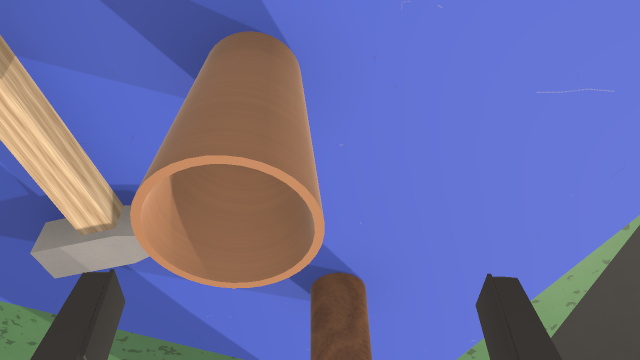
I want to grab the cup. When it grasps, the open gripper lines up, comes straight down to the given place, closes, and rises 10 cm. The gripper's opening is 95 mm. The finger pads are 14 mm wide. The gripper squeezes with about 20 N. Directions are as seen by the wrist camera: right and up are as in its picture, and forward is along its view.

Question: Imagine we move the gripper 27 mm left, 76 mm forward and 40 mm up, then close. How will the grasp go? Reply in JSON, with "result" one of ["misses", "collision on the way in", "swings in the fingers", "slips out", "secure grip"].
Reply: {"result": "secure grip"}

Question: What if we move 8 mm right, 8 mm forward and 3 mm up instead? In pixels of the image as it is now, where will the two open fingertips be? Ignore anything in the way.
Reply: (162, 268) and (501, 273)

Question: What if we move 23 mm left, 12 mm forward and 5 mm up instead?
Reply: (54, 258) and (388, 262)

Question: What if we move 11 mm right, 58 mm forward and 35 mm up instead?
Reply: (207, 160) and (462, 164)

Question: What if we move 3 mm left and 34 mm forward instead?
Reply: (151, 264) and (441, 268)
